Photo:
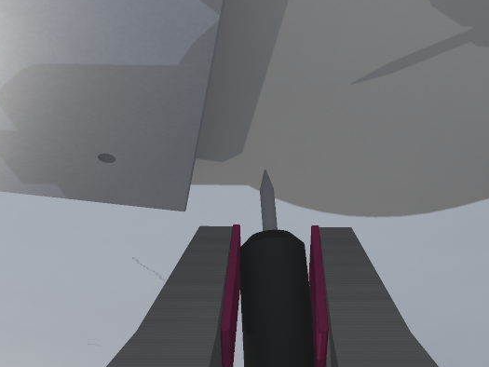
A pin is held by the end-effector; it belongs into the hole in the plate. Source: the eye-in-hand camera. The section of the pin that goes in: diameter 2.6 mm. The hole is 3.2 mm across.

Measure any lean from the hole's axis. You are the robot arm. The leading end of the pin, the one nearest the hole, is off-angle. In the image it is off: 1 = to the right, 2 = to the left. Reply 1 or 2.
2
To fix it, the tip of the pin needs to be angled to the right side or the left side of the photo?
It needs to be angled to the right side.
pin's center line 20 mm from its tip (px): [274, 280]
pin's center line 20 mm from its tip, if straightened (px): [262, 275]
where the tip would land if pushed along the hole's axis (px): [265, 163]
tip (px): [265, 170]
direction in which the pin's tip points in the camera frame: [-0.10, -0.85, 0.52]
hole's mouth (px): [106, 158]
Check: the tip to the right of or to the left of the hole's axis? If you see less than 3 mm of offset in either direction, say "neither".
right
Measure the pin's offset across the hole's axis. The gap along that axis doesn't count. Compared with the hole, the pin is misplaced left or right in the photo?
Right
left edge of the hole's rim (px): [97, 157]
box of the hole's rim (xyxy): [97, 153, 115, 163]
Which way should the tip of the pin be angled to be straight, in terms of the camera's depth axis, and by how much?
Away from the camera, 6.7°
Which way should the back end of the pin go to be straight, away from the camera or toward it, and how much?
Toward the camera, 6.7 degrees.
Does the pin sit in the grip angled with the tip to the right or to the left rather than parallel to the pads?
left
